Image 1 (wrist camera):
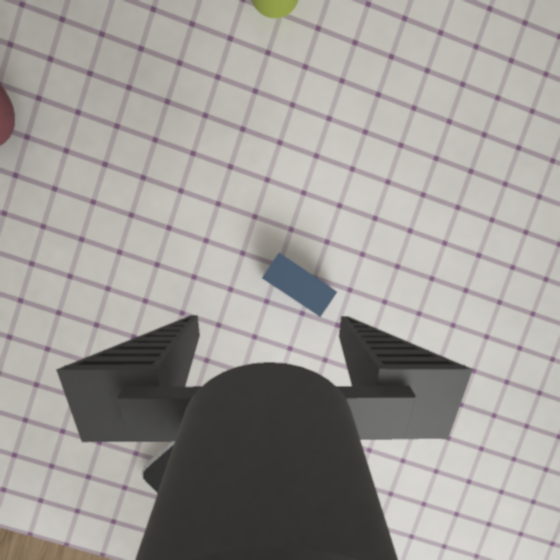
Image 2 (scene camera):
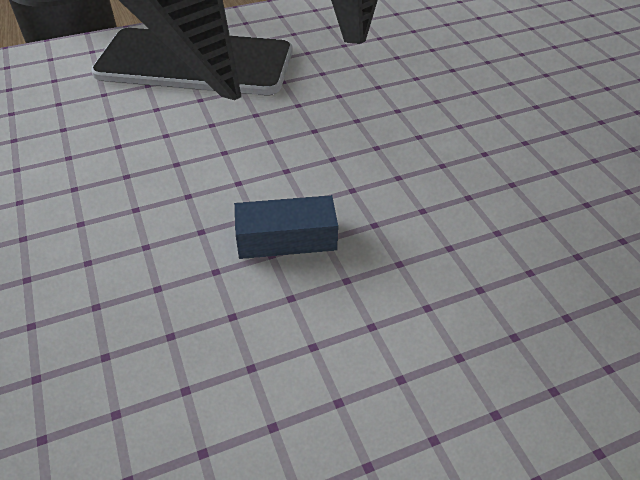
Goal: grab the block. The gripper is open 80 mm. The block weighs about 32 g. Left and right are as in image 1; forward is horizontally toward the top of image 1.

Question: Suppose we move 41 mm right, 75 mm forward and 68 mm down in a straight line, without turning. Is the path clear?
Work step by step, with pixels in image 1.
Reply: Path of the gripper's tip: (269, 325) to (321, 213)
Height above the table: 103 mm to 35 mm
Nothing is in the way.
Answer: Yes.
